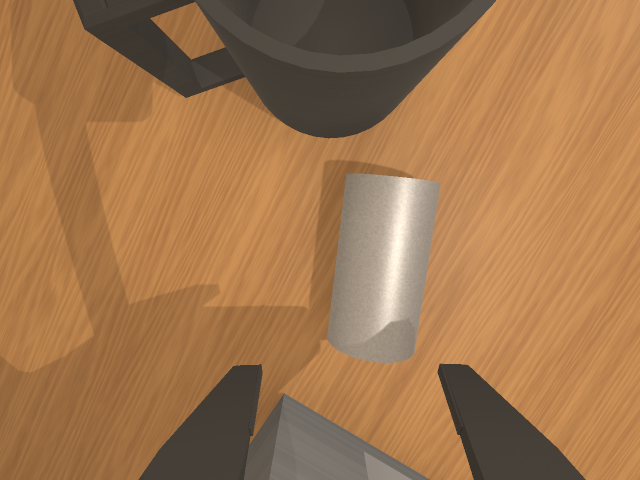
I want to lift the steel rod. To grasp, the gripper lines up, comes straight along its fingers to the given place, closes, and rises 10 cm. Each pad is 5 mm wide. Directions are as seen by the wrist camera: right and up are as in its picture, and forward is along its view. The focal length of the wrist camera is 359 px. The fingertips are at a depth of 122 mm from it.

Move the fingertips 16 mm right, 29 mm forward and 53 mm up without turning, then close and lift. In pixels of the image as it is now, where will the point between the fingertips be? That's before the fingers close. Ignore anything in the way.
(383, 218)

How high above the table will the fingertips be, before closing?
33 mm

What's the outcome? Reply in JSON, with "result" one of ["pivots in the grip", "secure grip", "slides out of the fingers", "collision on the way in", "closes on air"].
{"result": "slides out of the fingers"}
